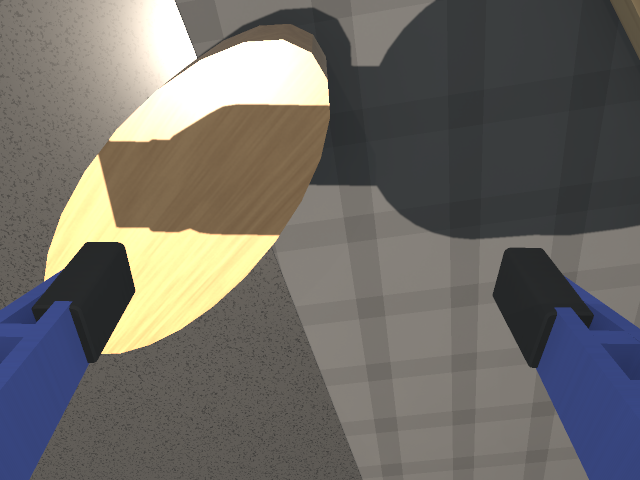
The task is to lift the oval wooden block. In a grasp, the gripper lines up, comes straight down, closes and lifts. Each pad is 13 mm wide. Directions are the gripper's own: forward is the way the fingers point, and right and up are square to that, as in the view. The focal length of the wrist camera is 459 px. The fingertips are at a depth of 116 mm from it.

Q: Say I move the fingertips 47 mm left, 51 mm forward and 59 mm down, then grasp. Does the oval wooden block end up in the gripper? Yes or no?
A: No

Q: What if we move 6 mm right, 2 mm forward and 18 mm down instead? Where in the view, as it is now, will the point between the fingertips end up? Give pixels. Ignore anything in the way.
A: (335, 317)

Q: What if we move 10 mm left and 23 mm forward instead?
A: (281, 224)
